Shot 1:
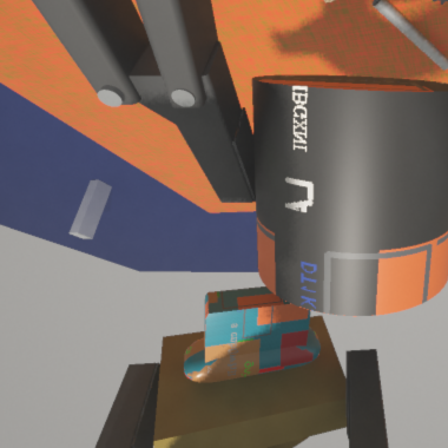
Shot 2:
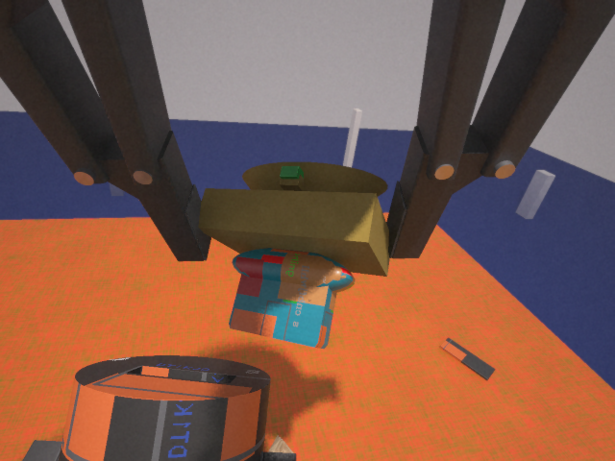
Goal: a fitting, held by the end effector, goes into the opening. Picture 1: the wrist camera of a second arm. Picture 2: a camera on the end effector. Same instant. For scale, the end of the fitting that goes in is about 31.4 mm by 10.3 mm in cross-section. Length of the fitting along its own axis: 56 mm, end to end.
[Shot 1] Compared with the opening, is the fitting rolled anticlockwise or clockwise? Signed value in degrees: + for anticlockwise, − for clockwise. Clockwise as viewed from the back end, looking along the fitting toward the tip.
-20
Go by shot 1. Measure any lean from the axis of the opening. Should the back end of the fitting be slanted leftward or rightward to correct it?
It should be slanted rightward.
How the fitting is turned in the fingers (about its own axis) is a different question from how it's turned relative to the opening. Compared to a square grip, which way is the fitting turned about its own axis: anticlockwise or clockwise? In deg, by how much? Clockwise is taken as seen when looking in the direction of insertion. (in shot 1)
20° clockwise
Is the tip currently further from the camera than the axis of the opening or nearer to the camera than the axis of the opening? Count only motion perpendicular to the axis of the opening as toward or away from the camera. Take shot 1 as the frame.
Further
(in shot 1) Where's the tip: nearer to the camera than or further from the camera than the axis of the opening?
Further
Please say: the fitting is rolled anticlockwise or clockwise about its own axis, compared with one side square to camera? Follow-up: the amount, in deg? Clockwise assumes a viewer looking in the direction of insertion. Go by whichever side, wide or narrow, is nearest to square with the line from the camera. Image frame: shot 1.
10° clockwise
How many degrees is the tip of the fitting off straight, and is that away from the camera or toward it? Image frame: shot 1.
7°, toward the camera
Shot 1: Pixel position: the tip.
(259, 296)
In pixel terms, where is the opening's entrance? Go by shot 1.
(349, 263)
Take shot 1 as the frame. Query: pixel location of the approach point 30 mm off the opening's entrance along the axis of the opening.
(346, 347)
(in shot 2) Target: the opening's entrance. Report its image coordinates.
(183, 374)
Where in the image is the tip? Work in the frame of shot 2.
(276, 338)
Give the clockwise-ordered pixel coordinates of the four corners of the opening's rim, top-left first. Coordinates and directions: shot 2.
(125, 372), (142, 365), (236, 375), (229, 383)
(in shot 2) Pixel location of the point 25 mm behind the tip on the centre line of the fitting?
(292, 264)
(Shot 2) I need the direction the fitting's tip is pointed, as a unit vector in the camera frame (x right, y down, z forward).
[-0.20, 0.94, -0.27]
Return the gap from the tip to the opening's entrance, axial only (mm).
13.4
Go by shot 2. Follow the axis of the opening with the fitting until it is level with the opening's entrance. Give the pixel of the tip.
(271, 382)
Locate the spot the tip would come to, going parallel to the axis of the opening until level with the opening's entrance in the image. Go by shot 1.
(257, 258)
